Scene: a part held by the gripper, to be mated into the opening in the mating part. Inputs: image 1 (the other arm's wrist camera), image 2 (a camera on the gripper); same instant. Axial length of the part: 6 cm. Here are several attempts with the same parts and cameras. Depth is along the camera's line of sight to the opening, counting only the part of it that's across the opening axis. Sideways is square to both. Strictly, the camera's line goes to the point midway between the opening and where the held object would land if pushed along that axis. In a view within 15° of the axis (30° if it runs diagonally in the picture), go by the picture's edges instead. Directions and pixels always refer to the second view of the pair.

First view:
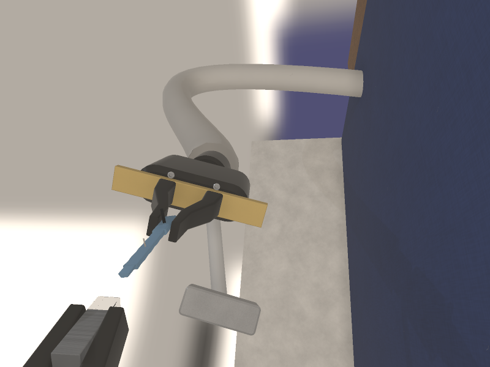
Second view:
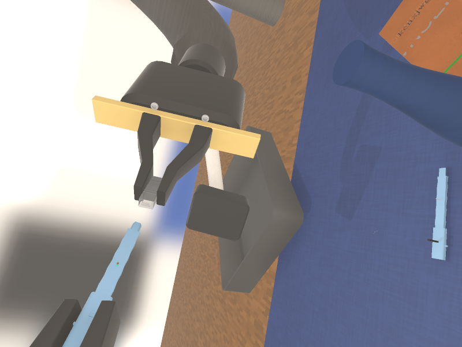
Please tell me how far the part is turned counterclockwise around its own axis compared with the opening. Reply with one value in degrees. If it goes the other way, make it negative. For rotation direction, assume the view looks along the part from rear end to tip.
-11

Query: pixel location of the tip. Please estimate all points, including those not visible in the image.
(137, 223)

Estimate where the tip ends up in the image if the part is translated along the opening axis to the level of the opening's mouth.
(145, 209)

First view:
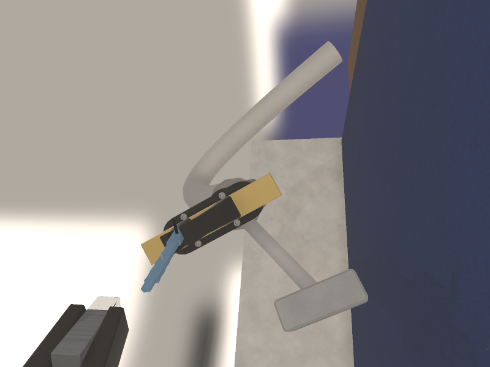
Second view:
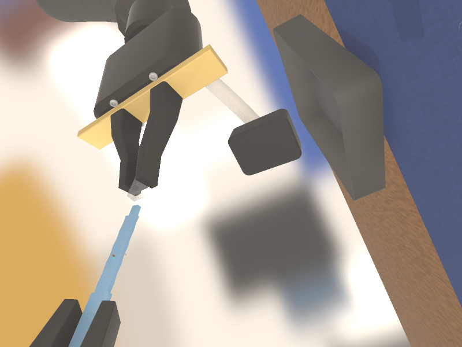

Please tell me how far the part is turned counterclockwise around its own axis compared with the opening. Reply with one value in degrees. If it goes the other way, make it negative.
-14

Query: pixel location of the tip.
(136, 206)

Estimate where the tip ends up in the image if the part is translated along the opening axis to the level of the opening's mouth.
(143, 187)

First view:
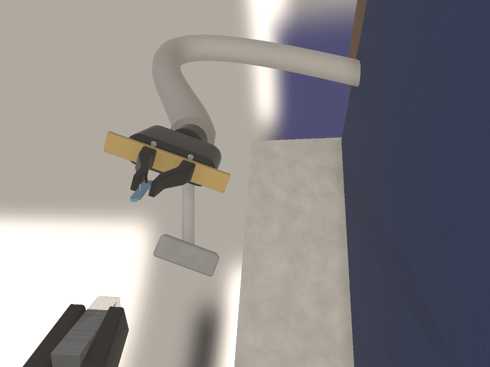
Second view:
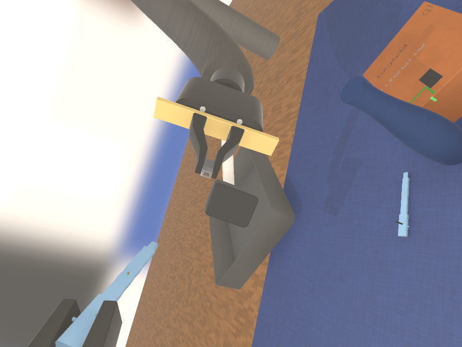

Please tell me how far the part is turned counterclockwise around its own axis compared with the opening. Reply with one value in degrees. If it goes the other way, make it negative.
-1

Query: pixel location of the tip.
(154, 243)

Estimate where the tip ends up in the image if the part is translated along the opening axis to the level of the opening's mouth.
(177, 184)

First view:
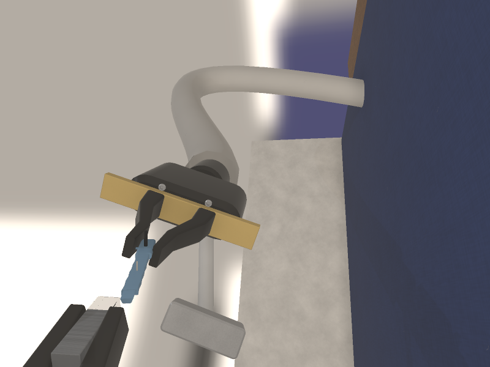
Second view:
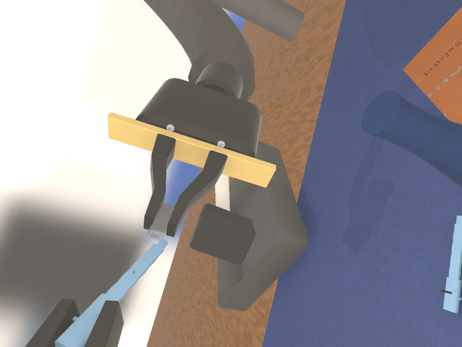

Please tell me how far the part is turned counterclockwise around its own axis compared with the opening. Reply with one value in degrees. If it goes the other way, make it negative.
0

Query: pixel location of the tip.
(164, 241)

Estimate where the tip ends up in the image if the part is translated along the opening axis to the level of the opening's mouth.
(165, 239)
